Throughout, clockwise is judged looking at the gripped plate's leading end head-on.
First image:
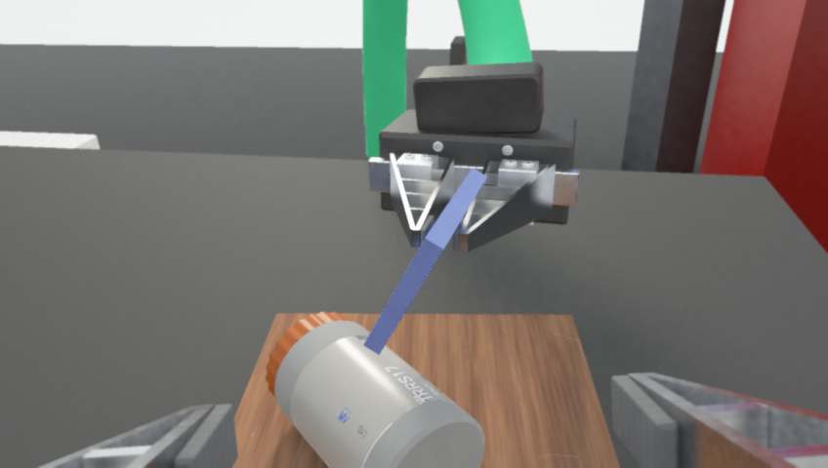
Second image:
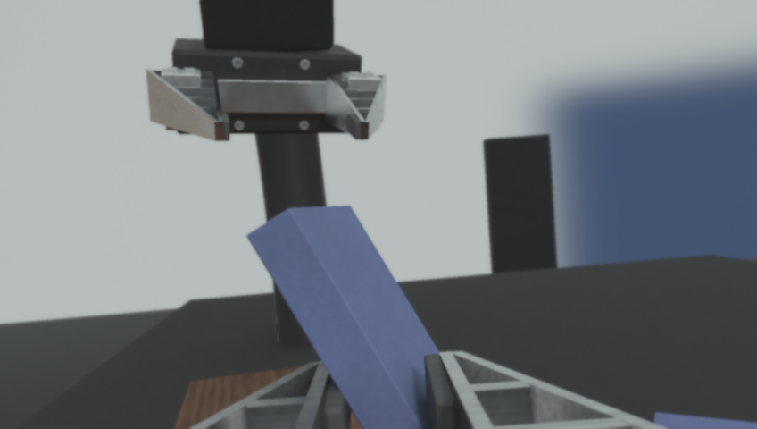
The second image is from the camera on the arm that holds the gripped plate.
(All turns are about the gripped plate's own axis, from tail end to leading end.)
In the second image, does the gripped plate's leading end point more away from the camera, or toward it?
Away

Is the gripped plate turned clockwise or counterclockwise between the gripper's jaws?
Clockwise
